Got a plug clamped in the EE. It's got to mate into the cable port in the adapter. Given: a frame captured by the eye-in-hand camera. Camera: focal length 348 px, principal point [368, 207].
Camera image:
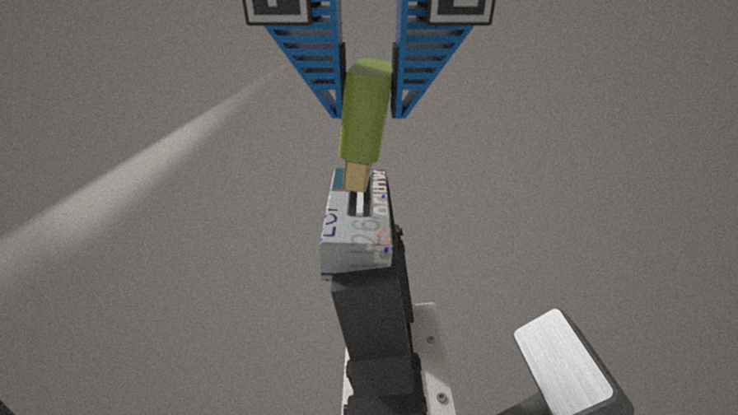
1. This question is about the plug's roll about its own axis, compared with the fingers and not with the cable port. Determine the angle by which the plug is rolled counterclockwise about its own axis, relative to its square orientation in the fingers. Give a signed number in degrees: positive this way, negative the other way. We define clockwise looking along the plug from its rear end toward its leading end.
-6
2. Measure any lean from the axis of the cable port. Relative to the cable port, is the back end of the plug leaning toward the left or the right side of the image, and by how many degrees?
Toward the right side, 5 degrees
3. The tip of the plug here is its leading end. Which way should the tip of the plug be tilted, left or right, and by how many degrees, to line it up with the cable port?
Right, 5 degrees
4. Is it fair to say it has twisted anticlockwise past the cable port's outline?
No
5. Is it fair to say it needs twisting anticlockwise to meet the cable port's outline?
Yes
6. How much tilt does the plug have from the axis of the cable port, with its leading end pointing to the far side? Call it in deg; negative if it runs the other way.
-1
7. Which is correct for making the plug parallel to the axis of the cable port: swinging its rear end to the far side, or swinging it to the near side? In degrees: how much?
1° to the near side
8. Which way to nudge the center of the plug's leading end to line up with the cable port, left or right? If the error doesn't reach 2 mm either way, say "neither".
neither
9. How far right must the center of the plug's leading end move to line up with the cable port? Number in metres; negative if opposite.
0.000
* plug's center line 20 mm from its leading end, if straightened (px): [361, 116]
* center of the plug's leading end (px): [359, 170]
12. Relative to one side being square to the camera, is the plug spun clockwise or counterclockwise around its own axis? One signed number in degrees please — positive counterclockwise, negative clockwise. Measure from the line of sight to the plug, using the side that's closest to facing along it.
-4
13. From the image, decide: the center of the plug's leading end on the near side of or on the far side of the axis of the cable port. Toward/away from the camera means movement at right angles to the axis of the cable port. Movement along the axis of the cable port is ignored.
near side
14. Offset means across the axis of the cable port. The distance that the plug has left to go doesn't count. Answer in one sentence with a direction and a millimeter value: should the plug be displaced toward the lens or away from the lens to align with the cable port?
It should be displaced 5 mm away from the lens.
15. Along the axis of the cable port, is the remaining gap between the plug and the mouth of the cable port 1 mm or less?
no
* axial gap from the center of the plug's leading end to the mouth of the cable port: 0.012 m
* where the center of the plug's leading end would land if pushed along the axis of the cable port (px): [358, 199]
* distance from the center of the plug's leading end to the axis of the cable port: 0.005 m
